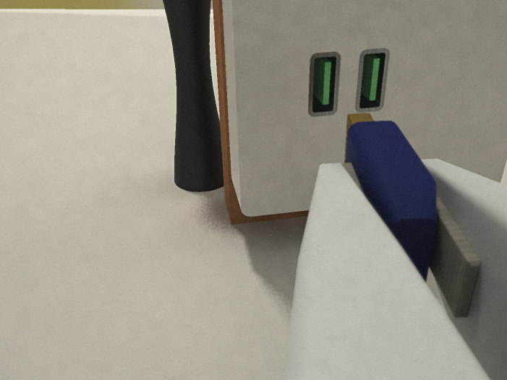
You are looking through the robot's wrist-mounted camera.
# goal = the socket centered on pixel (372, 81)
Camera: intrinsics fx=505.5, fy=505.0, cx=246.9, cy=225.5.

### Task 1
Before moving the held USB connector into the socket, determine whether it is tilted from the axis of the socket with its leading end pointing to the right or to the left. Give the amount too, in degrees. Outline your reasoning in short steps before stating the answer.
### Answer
Leading end at (356, 141)
30 mm back along its center line: (393, 219)
If it were straight, that would be at (423, 218)
The difference has a component of 29.1 px to the left
At about 6.21 px/mm, that's 29.1 / 6.21 = 4.7 mm
Its back end leans asin(4.7 / 30) = 9° that way, so its leading end points to the right
So: 9° right
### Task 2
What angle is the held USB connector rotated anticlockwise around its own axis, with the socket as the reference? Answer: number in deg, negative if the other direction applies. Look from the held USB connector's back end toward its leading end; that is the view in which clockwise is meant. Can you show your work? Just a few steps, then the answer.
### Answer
Across its leading end, its midline runs from (345, 141) to (367, 140)
Matched to the socket, that would run from (345, 141) to (367, 141)
So it's rolled about 1° anticlockwise
So: +1
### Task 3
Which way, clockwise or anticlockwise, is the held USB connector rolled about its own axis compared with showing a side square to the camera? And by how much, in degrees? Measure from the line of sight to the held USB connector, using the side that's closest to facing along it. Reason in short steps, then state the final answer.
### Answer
Across its leading end, its midline runs from (345, 141) to (367, 140)
Square to the camera, that would run from (346, 146) to (366, 136)
So it's rolled about 26° clockwise
So: 26° clockwise
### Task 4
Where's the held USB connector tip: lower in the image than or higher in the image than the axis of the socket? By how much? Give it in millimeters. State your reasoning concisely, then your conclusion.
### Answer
Leading end at (356, 141), socket at (372, 81)
Gap along the axis ≈ 18.3 mm
Pushed straight in, it lands at (329, 110)
Its miss has a component of 27.2 px toward the bottom of the picture
Scale that way ≈ 4.28 px/mm
Offset = 27.2 / 4.28 = 6.4 mm
So: 6.4 mm lower
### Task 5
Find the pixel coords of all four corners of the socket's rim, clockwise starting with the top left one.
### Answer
(364, 54), (385, 52), (379, 106), (359, 108)
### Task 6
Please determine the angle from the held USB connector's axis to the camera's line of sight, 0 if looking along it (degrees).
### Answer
26
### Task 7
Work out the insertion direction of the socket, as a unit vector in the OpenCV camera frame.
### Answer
[-0.16, -0.53, 0.83]
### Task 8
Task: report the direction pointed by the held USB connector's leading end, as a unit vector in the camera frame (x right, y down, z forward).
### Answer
[0.00, -0.54, 0.84]
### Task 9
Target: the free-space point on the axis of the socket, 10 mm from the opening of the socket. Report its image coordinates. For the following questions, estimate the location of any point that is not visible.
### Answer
(389, 95)
